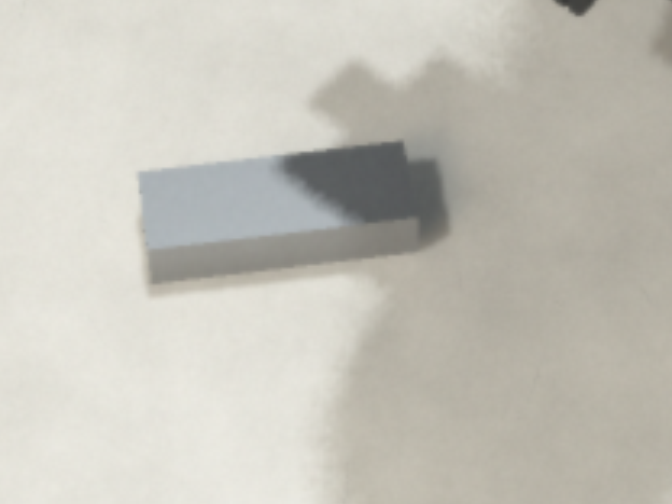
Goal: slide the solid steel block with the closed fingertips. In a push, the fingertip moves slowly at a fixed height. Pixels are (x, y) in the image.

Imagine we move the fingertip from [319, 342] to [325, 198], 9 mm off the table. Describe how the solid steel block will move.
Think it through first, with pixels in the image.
In the image, it goes mostly up.
The center of mass is at [277, 212]. Projected to the push's height, it's at [277, 206].
The push's line passes right of the center of mass.
Pushing up, right of the center of mass, turns it counterclockwise.
Answer: It slides, and turns counterclockwise by about 30° (seen from above).
